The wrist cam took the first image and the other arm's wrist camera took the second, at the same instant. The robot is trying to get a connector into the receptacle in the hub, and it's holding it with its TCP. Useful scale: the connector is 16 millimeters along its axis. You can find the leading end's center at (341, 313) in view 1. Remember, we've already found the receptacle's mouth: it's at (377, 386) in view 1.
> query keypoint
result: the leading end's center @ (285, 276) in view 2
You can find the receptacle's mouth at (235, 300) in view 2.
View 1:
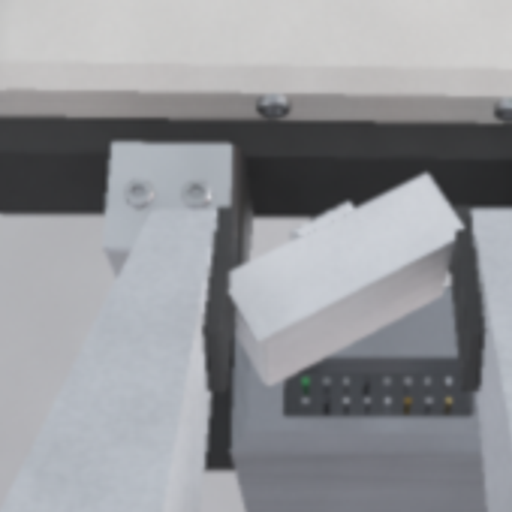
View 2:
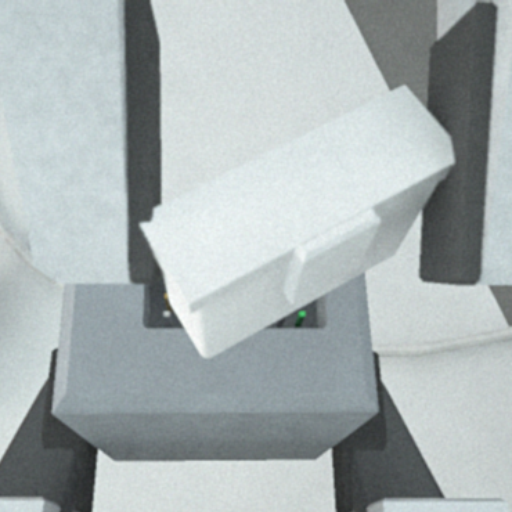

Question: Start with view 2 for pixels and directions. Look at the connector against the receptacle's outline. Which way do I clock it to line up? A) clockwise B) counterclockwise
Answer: A
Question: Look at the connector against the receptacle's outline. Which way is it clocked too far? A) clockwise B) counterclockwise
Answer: B
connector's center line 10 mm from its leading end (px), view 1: (343, 277)
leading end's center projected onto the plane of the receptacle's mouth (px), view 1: (340, 358)
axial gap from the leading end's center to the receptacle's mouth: 14.4 mm
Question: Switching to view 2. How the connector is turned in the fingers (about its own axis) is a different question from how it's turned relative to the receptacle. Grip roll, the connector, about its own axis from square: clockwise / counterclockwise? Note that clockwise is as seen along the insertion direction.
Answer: counterclockwise
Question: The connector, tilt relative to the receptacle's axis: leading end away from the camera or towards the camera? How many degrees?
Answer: 0°
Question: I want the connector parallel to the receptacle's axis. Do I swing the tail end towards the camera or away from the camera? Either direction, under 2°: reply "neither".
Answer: neither
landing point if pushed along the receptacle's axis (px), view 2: (271, 326)
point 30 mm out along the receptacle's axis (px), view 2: (248, 146)
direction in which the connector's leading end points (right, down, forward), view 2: [-0.01, 0.33, 0.94]
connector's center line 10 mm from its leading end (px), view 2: (296, 225)
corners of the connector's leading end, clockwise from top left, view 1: (234, 333), (411, 242), (445, 294), (266, 388)
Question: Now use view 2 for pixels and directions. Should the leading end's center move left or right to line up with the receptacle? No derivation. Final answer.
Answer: left
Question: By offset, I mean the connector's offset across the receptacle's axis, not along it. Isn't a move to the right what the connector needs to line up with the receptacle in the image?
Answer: No
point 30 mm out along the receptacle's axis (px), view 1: (386, 287)
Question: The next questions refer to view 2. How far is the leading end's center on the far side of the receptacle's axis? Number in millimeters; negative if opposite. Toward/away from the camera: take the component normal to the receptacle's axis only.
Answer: -2.7
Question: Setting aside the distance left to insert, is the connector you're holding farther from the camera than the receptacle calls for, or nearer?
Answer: Nearer
